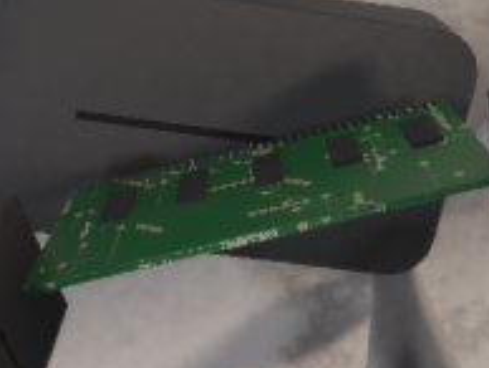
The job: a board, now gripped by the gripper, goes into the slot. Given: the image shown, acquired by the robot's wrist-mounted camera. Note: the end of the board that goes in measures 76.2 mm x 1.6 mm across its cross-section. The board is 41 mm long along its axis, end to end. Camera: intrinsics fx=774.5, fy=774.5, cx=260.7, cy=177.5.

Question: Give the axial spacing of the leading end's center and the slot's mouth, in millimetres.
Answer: 9 mm
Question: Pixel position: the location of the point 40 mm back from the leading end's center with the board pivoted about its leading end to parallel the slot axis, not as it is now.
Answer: (258, 241)
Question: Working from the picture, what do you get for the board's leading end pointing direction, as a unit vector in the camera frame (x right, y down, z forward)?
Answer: [-0.03, -0.36, 0.93]
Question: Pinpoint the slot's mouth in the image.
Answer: (256, 139)
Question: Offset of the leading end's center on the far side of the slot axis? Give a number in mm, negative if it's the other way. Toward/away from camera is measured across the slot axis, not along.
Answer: -1
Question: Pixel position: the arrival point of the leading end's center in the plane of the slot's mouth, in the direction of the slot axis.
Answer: (255, 132)
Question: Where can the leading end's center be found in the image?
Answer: (255, 147)
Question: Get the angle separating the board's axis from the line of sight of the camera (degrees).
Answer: 19.2 deg
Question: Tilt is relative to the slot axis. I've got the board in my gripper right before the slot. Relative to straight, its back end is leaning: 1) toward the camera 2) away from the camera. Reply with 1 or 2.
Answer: 1
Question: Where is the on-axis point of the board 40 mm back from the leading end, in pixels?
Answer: (261, 233)
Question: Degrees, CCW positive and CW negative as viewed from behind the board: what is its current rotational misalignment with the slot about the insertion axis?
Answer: 22.5°
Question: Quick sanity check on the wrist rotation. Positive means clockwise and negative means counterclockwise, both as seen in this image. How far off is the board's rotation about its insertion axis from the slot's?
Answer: -22.5°
